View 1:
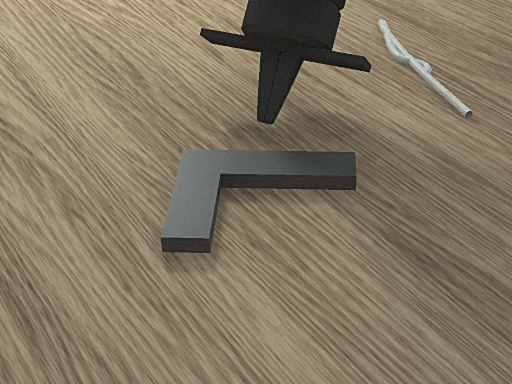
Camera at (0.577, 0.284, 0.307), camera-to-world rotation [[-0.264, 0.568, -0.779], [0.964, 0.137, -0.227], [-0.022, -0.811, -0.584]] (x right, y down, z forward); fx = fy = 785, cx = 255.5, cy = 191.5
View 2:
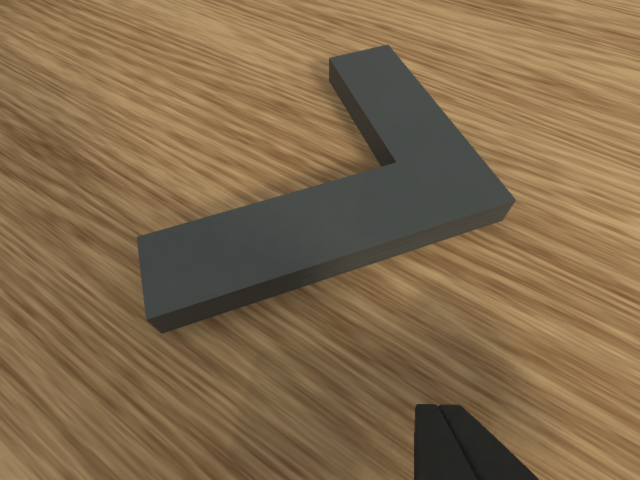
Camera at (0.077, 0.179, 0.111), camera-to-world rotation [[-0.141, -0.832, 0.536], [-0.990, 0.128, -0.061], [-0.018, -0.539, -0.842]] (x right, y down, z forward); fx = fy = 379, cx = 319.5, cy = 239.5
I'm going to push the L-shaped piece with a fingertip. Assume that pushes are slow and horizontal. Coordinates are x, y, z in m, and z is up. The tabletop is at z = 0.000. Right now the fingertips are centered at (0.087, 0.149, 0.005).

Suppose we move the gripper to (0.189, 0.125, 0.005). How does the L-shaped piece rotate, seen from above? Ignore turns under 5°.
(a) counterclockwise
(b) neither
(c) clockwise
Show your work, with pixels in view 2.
The push goes from (437, 414) to (419, 131).
In view 2, it goes mostly up.
The center of mass is at (355, 177).
The push's line passes right of the center of mass.
Pushing up, right of the center of mass, turns it counterclockwise.
Answer: a
